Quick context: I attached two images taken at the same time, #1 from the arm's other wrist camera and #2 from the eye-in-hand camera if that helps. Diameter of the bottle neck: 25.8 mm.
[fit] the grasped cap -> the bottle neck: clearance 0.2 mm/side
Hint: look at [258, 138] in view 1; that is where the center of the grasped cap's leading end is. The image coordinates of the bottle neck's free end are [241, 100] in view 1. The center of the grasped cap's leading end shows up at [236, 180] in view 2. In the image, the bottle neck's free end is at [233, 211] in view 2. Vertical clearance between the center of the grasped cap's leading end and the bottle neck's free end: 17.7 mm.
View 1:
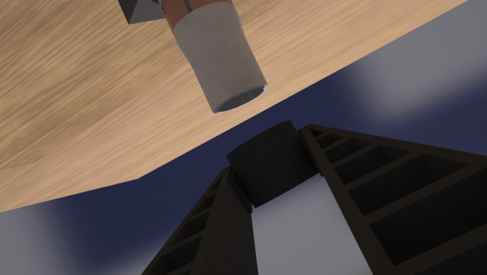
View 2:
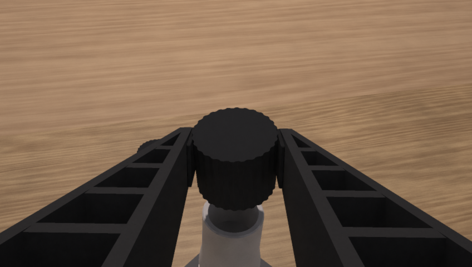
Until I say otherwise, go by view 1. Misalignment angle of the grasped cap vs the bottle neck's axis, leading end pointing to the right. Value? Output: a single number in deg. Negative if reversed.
-5
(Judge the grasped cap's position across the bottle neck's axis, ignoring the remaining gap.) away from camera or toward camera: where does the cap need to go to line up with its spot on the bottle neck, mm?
toward camera, 0.9 mm
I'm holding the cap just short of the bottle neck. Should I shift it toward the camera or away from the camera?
I should shift it toward the camera.
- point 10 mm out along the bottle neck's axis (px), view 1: [251, 121]
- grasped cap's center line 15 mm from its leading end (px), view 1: [276, 170]
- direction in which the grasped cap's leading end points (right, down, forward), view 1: [-0.49, -0.86, 0.13]
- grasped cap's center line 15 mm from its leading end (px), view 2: [235, 151]
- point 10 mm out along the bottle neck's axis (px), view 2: [234, 195]
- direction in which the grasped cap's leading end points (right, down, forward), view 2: [0.03, 0.77, 0.63]
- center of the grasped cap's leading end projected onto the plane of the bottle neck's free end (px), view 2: [234, 210]
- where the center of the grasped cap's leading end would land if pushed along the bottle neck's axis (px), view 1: [240, 101]
